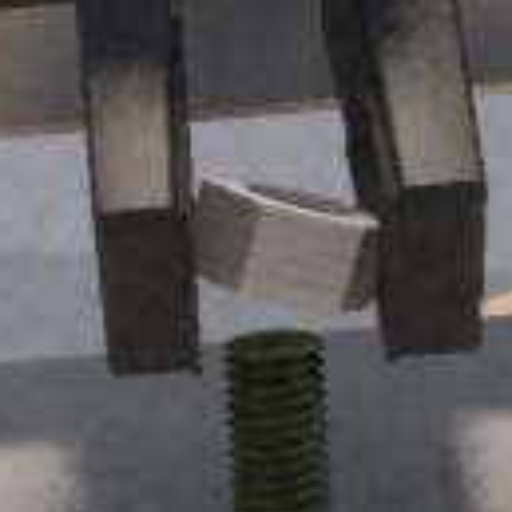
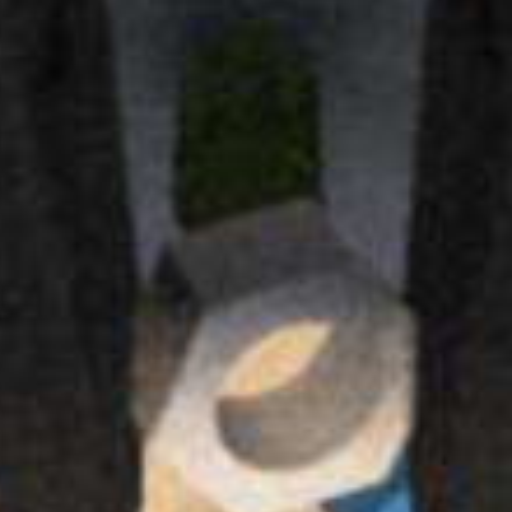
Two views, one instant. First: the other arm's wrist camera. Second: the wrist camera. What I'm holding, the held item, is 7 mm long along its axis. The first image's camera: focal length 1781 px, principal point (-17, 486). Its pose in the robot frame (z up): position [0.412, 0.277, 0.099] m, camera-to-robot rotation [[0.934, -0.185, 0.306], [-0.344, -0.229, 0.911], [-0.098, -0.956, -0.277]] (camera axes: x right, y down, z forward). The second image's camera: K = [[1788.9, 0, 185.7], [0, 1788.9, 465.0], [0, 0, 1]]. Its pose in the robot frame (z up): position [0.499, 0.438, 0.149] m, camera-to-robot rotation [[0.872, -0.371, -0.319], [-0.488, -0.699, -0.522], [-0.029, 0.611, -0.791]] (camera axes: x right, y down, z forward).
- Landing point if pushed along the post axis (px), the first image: (276, 350)
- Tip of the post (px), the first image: (272, 339)
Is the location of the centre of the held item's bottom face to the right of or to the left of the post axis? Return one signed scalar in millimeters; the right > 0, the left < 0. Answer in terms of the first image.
0.3
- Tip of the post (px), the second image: (247, 208)
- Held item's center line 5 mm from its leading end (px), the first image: (292, 224)
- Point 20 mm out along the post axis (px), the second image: (246, 447)
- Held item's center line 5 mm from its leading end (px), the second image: (286, 379)
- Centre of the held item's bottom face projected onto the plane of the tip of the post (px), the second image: (252, 275)
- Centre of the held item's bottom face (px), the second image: (252, 325)
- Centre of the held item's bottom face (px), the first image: (273, 288)
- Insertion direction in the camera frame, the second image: [0.03, -0.61, 0.79]
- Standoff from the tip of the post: 4.7 mm
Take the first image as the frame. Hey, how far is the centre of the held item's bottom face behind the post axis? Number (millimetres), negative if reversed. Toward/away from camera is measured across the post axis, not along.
-3.9
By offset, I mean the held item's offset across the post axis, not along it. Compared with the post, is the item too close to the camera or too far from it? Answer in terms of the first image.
Too close
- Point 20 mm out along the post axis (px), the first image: (258, 78)
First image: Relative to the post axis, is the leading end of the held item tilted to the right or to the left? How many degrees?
Left, 19 deg
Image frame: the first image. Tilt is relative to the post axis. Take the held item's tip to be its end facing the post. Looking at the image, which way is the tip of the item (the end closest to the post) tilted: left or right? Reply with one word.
left
